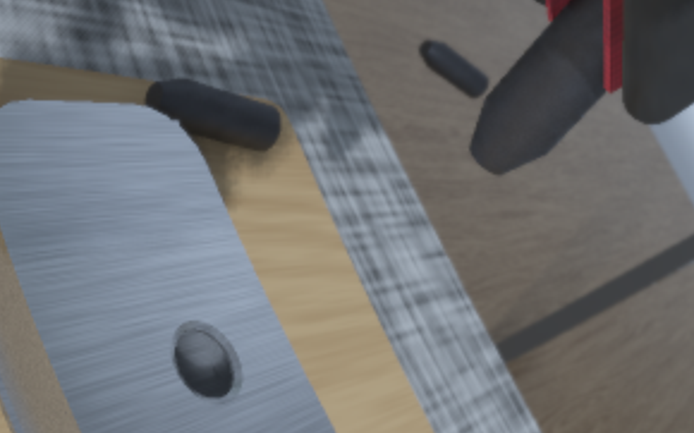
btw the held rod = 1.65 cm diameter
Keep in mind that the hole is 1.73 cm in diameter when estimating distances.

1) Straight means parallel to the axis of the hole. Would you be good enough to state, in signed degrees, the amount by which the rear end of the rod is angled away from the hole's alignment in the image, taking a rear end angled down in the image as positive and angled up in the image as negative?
-14°
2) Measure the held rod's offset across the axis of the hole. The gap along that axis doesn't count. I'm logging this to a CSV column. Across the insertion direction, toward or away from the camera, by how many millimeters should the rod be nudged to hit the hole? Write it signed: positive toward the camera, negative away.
14.7
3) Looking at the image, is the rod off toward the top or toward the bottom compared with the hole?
It's off toward the top of the image.
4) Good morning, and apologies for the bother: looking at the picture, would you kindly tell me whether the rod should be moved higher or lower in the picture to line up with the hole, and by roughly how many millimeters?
Lower, by 2.5 mm
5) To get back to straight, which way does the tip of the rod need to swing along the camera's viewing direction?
Toward the camera
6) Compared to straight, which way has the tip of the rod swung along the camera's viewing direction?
Away from the camera
